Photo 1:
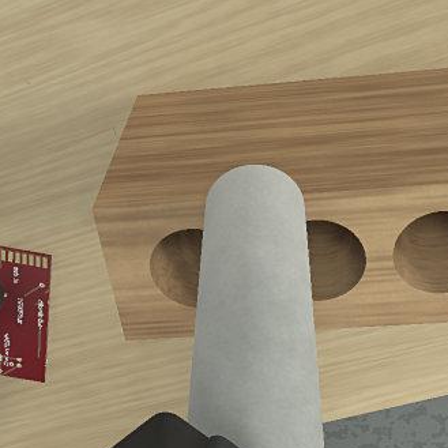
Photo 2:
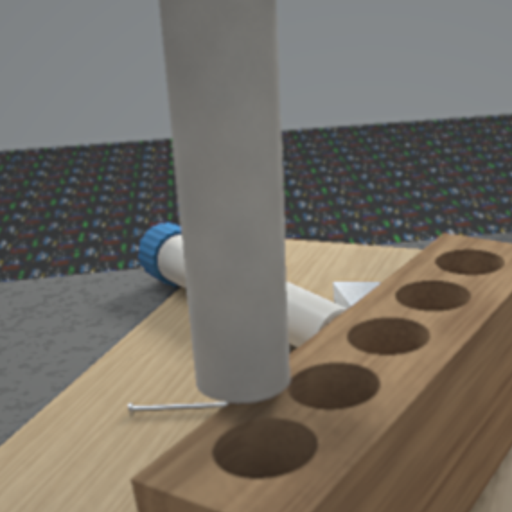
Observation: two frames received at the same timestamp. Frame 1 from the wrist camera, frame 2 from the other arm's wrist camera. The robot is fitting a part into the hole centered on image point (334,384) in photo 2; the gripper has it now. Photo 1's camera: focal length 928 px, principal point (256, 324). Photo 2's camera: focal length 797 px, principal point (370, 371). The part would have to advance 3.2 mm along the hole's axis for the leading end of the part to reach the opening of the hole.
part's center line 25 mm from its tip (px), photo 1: (254, 280)
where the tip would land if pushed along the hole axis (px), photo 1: (255, 201)
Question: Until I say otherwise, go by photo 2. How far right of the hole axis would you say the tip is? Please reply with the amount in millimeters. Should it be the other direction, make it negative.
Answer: -19
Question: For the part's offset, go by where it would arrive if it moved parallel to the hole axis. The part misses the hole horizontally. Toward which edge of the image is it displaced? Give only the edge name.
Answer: left
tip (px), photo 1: (254, 209)
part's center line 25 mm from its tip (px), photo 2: (236, 268)
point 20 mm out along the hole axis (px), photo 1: (316, 318)
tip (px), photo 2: (243, 380)
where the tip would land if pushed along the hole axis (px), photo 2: (244, 392)
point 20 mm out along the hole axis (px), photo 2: (329, 301)
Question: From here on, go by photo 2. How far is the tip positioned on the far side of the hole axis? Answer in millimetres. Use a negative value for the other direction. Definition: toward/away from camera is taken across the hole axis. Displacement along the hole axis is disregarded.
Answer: 0
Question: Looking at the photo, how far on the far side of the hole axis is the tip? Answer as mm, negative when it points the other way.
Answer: 0
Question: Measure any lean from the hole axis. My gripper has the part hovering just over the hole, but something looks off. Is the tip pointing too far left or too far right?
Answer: Too far left.
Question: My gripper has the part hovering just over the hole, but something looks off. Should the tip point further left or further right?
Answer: Further right.
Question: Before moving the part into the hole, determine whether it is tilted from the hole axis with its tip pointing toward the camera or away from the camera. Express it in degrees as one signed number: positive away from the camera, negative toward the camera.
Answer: -2
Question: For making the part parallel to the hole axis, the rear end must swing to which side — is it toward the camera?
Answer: yes
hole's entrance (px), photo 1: (317, 261)
